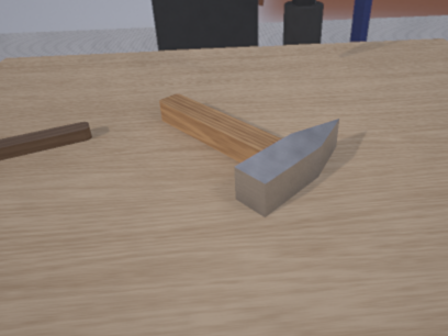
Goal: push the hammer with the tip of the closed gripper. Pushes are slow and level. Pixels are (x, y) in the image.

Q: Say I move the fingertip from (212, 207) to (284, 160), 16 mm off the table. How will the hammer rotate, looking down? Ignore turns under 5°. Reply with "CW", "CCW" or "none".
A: none
